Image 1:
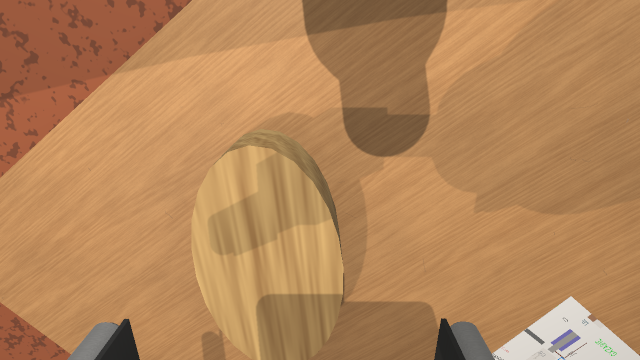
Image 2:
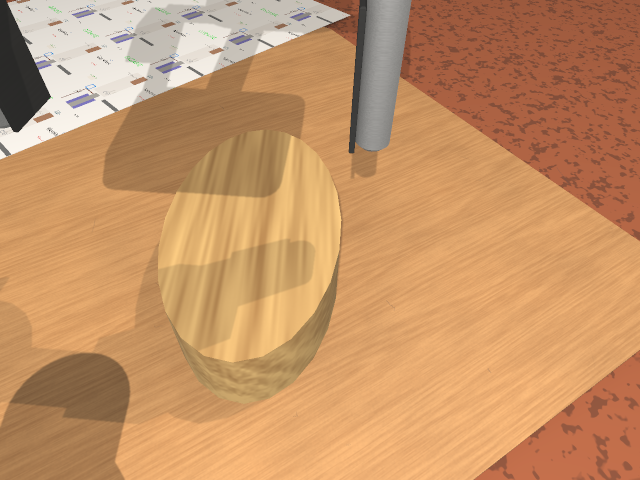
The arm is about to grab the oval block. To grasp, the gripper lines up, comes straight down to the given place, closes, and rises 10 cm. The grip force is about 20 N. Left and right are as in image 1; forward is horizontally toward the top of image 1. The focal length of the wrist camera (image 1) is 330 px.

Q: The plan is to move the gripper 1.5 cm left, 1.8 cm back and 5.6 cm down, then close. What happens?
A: It's held firmly, and lifts cleanly.

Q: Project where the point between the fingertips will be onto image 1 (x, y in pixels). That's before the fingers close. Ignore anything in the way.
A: [266, 274]
